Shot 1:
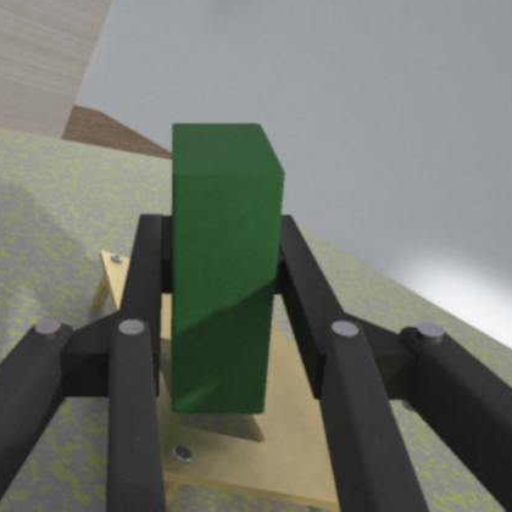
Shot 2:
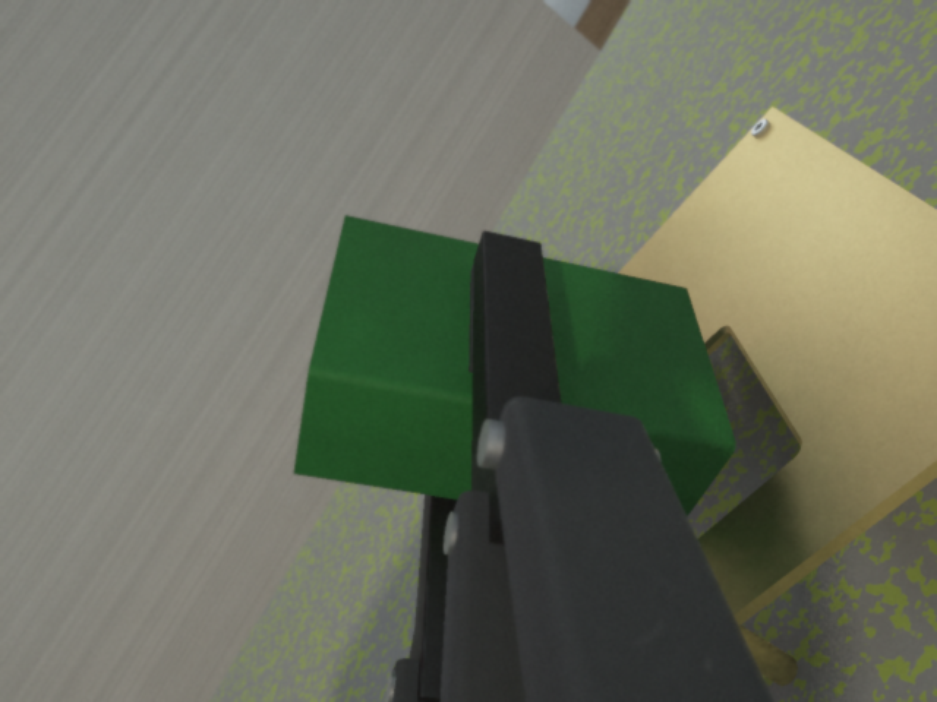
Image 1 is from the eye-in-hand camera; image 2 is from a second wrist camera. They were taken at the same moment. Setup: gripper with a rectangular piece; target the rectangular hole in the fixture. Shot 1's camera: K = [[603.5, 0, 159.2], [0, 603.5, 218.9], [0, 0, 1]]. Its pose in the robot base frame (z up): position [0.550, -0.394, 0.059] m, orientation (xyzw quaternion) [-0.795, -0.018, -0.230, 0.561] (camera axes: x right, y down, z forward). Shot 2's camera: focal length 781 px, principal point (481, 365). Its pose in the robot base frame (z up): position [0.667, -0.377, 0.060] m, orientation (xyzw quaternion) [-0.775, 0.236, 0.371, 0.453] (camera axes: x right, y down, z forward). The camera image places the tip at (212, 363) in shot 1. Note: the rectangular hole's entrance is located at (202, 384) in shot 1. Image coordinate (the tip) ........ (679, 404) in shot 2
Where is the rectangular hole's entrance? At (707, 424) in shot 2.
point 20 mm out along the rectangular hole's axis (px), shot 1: (231, 325)
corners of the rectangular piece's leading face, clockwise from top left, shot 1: (170, 322), (246, 323), (265, 414), (170, 413)
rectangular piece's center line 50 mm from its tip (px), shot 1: (219, 198)
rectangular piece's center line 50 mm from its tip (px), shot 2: (401, 352)
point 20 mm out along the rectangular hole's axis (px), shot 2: (626, 366)
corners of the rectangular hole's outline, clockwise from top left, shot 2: (641, 407), (724, 327), (799, 447), (687, 541)
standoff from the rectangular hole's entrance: 7.1 mm
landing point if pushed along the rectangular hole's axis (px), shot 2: (707, 424)
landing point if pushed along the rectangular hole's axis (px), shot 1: (202, 384)
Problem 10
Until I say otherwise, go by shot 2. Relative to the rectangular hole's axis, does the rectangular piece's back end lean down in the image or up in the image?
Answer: down
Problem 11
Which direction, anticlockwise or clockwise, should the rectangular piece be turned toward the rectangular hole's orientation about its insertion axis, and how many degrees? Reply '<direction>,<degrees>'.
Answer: anticlockwise,12
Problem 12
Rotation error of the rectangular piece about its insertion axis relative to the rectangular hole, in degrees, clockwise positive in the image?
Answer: +12
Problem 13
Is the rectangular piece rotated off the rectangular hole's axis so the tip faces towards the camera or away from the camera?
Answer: towards
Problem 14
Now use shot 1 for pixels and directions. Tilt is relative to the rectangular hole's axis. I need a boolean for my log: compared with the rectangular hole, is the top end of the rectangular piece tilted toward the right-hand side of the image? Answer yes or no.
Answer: no
